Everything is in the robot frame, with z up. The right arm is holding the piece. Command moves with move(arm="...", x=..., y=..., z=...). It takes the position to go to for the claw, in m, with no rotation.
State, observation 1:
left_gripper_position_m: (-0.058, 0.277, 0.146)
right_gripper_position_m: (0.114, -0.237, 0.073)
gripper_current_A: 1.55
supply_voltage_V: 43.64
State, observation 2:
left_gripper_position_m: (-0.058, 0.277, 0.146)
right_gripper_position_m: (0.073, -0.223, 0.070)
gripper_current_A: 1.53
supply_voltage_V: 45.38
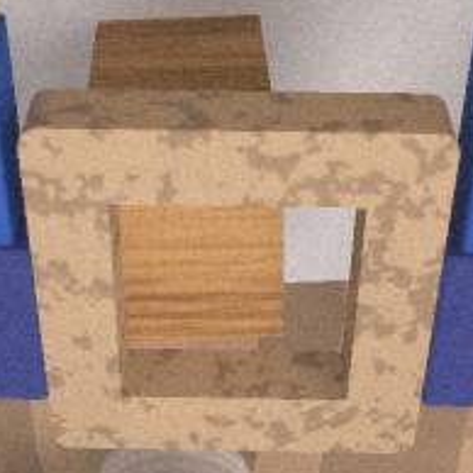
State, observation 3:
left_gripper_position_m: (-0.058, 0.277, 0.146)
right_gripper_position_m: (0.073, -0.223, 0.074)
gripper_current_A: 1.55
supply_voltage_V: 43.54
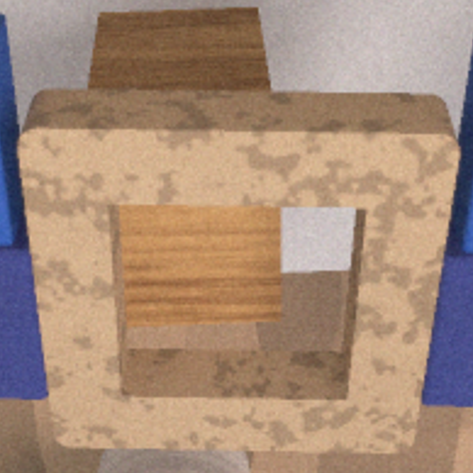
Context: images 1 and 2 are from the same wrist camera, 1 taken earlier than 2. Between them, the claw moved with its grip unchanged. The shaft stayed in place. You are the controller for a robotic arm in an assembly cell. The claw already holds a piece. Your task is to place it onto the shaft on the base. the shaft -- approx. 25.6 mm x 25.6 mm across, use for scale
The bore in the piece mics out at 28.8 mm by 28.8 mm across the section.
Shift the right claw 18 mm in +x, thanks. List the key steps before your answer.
Now at (0.073, -0.223, 0.074)
Move by (0.018, 0.000, 0.000)
x: 0.073 + 0.018 = 0.091
y: -0.223 + 0.000 = -0.223
z: 0.074 + 0.000 = 0.074
=> move(arm="right", x=0.091, y=-0.223, z=0.074)

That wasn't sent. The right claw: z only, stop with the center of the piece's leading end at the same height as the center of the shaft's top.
move(arm="right", x=0.073, y=-0.223, z=0.068)
